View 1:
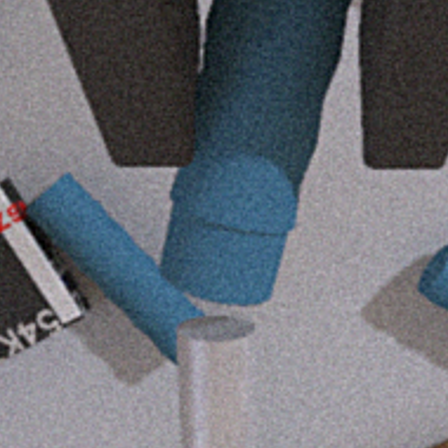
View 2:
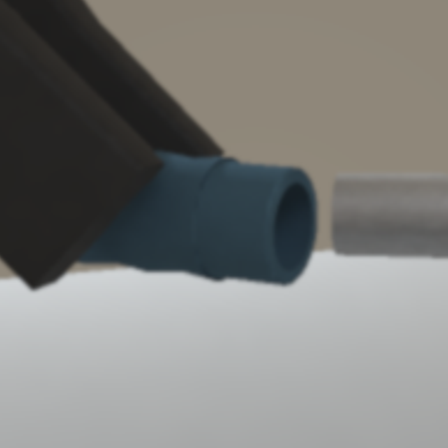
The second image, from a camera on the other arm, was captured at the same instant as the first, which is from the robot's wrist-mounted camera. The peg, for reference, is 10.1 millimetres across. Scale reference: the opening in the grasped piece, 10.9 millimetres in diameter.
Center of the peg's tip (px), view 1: (215, 327)
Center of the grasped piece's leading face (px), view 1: (215, 282)
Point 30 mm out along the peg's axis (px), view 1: (210, 81)
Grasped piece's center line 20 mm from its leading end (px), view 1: (252, 126)
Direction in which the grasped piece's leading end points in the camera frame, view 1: [-0.25, 0.88, 0.39]
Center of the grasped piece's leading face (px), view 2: (293, 226)
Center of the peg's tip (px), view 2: (338, 214)
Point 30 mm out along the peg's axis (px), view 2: (105, 209)
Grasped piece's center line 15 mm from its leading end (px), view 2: (188, 215)
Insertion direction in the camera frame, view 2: [0.97, 0.03, -0.24]
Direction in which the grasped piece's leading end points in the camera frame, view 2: [0.88, 0.12, -0.45]
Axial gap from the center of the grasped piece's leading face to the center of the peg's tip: 6 mm
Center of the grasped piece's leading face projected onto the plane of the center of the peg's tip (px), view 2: (338, 227)
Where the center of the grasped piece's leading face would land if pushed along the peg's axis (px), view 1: (216, 323)

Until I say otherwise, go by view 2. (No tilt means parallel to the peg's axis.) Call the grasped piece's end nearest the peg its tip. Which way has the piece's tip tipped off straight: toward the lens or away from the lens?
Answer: Toward the lens, by 13.8°.

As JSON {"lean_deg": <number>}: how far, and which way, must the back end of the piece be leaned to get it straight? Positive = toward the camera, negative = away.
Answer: {"lean_deg": 13.8}

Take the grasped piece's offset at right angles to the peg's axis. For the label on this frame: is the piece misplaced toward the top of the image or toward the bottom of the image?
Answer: Bottom

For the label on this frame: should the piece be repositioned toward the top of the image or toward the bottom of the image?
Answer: Top

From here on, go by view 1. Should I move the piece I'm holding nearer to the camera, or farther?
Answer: I should move it nearer.

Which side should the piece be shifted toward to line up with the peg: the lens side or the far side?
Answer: the lens side
